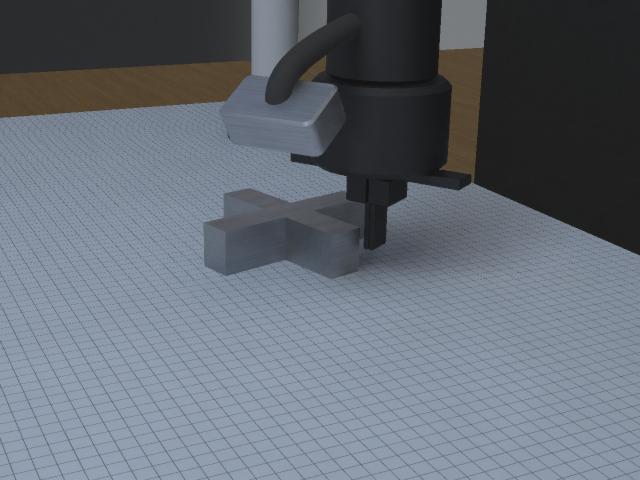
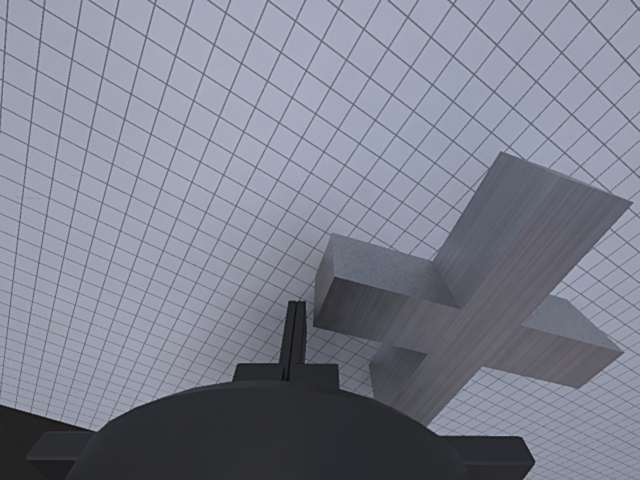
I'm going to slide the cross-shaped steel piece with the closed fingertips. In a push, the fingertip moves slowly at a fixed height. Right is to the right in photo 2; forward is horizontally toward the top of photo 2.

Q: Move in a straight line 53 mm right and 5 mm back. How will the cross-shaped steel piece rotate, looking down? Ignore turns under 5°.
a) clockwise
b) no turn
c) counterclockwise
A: b

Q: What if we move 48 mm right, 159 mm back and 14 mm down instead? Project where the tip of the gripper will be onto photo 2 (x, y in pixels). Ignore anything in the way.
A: [374, 465]

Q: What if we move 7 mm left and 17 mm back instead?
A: [283, 344]

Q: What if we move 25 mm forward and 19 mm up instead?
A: [290, 299]
